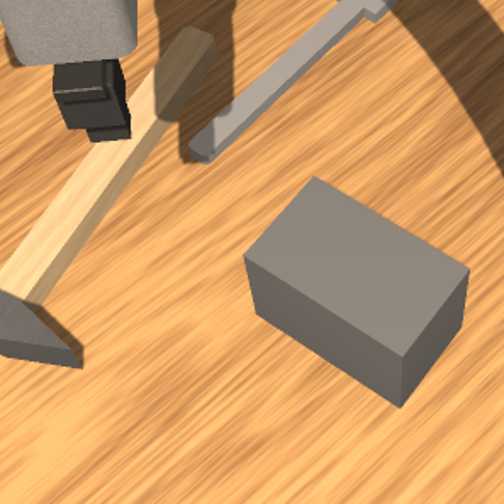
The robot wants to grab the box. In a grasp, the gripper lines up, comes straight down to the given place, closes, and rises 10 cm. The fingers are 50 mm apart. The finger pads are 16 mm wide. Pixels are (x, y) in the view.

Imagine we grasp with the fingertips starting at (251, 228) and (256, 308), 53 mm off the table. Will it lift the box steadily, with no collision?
No
